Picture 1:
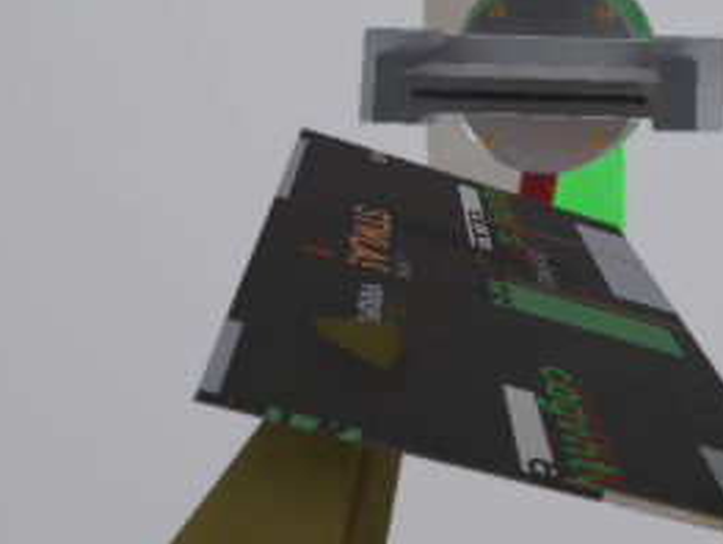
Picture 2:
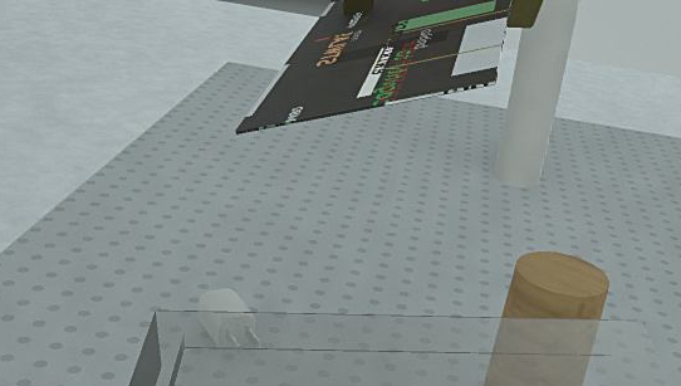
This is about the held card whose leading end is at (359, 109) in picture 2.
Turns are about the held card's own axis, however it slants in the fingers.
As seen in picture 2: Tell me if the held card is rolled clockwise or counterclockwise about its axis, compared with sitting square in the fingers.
Counterclockwise

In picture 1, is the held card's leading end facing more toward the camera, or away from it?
Away

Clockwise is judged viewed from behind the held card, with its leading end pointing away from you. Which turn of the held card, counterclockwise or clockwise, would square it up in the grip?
Counterclockwise

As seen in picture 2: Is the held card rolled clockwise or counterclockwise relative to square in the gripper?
Counterclockwise

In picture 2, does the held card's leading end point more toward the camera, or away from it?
Toward

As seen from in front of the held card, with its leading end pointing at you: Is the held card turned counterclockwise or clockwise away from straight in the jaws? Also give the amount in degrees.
Counterclockwise, 19°
